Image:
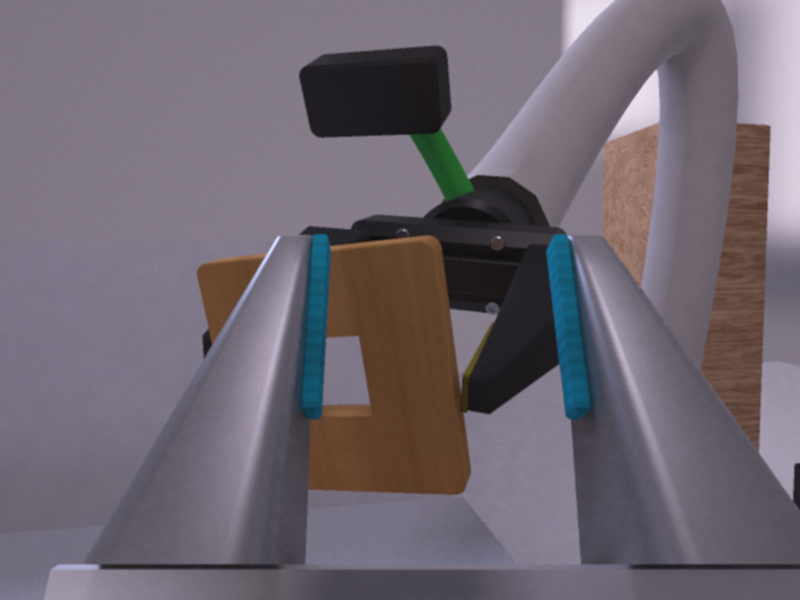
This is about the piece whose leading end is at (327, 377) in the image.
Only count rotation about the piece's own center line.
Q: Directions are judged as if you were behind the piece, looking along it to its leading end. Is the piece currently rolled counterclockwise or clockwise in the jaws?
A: Clockwise
